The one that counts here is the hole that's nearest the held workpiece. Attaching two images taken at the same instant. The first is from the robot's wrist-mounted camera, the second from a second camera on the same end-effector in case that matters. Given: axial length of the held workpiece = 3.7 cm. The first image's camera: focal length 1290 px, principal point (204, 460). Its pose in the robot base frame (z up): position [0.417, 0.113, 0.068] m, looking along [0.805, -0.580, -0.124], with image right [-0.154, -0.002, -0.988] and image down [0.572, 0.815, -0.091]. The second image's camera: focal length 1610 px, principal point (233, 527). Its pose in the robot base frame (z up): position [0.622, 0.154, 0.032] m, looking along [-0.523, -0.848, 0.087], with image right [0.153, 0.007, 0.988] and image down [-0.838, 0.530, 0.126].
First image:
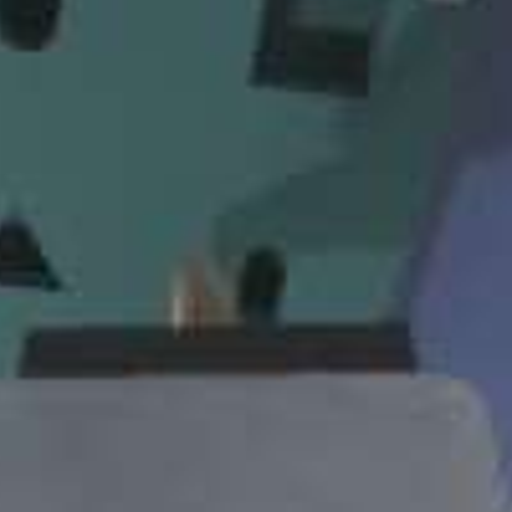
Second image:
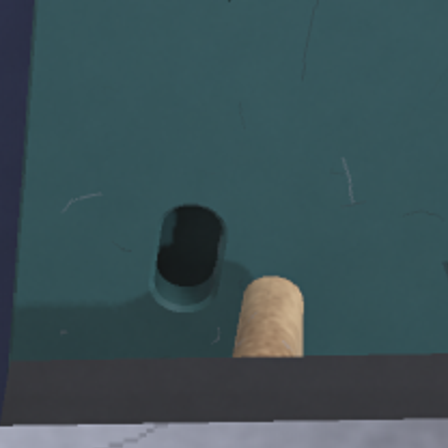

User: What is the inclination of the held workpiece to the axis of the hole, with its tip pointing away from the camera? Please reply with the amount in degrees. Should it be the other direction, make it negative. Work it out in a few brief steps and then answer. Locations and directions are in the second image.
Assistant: If it were straight, the held workpiece would be seen about 36° from end-on
It's seen about 37° from end-on
Its rear end leans 37 - 36 = 1° away from the camera, so its tip points towards the camera
Answer: -1
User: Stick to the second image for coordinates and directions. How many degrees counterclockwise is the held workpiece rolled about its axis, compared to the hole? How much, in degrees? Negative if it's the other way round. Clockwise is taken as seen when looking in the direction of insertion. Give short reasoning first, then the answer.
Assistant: Across its tip, its midline runs from (243, 324) to (302, 327)
Matched to the hole, that would run from (243, 320) to (302, 331)
So it's rolled about 10° counterclockwise
Answer: 10
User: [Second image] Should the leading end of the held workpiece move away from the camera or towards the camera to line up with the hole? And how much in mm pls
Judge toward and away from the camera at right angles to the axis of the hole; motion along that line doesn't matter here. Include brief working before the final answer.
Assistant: The second image: tip at (273, 326), hole at (187, 259)
The first image: tip at (197, 302), hole at (263, 288)
Let g be the gap along the axis, d the offset away from the second image's camera, and s the offset to the right in the second image
s ≈ 9.9 mm
In the second image it looks 6.5 mm out along the axis: 0.56 g + 0.83 d - 0.04 s = 6.5
In the first image it looks 0.9 mm out along the axis: 0.58 g - 0.8 d - 0.13 s = 0.9
Solving: g = 7.9 mm, d = 3.0 mm
Answer: towards, 3.0 mm
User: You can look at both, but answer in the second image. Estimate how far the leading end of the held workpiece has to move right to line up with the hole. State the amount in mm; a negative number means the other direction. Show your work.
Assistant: Tip at (273, 326), hole at (187, 259)
Gap along the axis ≈ 7.8 mm
Pushed straight in, it lands at (273, 285)
Its miss has a component of 86.9 px right
Scale that way ≈ 8.82 px/mm
Offset = 86.9 / 8.82 = 9.9 mm
Answer: -9.9
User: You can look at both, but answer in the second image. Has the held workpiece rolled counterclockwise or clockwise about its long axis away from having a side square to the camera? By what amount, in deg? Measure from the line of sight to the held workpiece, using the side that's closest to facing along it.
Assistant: counterclockwise, 7°
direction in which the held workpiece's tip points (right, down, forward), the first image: [-0.12, -0.67, 0.73]
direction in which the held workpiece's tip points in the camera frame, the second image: [0.11, -0.69, 0.72]
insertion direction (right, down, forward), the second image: [0.02, -0.69, 0.73]
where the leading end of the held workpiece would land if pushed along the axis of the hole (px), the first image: (196, 269)
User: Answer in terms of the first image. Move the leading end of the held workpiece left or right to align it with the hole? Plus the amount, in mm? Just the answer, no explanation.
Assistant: right, 9.5 mm
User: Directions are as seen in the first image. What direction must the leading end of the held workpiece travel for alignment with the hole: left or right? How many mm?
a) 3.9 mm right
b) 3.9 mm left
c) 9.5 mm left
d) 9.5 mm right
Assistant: d
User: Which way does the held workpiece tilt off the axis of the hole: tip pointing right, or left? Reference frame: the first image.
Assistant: left
